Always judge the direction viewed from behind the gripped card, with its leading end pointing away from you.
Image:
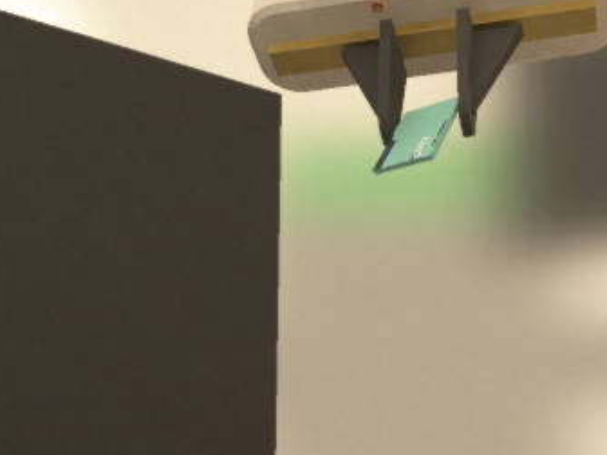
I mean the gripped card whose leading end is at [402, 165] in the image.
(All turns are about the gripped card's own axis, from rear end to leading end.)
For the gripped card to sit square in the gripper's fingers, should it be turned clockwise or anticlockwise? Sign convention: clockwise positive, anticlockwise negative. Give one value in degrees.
-20
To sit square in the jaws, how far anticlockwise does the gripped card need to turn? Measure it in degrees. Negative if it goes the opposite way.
20
